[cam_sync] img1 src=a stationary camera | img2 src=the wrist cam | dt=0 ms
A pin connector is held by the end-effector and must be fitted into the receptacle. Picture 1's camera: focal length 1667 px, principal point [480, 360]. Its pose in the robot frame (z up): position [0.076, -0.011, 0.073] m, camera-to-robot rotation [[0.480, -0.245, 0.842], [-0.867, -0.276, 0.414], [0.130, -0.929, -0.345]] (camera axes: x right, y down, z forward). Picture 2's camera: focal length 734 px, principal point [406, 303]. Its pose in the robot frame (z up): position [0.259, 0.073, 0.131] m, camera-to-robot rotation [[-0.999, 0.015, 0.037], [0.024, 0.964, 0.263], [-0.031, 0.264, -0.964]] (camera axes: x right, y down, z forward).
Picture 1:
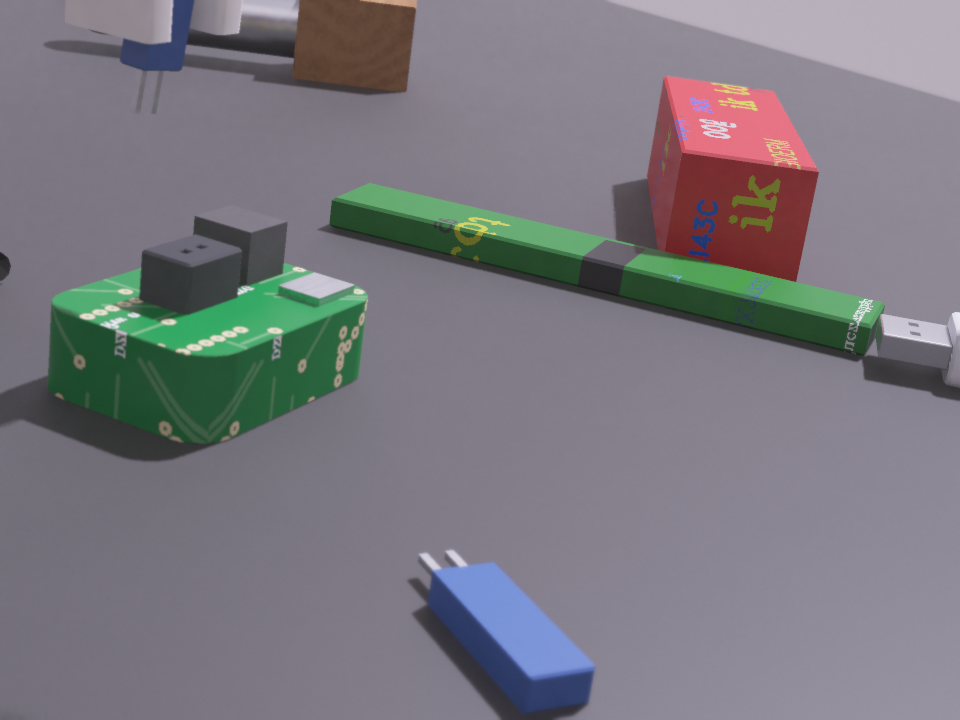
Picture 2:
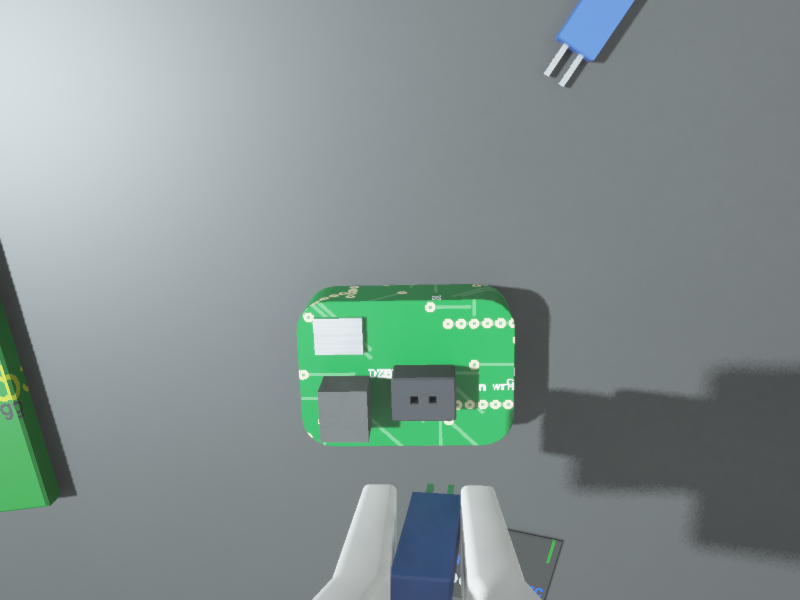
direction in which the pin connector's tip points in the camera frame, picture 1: [-0.23, 0.93, 0.28]
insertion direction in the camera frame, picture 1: [-0.13, 0.93, 0.35]
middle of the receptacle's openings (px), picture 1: [192, 248]

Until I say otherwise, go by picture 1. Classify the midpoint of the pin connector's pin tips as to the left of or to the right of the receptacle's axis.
left

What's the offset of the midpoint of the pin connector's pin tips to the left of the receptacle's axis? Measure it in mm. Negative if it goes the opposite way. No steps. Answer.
8.2
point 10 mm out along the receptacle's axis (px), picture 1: [197, 181]
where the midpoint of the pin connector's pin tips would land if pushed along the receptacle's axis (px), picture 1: [134, 238]
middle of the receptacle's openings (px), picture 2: [423, 400]
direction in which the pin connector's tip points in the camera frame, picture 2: [0.13, -0.21, 0.97]
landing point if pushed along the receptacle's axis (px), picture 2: [439, 439]

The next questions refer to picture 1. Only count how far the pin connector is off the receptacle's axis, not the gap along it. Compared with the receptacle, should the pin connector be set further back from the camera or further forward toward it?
Further forward

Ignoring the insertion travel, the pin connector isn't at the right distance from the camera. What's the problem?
It's too far from the camera.
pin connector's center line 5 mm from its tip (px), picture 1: [148, 78]
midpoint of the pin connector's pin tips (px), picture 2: [441, 487]
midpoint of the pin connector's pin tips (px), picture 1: [142, 113]
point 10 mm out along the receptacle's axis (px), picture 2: [423, 422]

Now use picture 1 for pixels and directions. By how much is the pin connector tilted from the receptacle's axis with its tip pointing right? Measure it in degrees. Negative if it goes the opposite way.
-6

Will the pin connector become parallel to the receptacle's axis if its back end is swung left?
yes
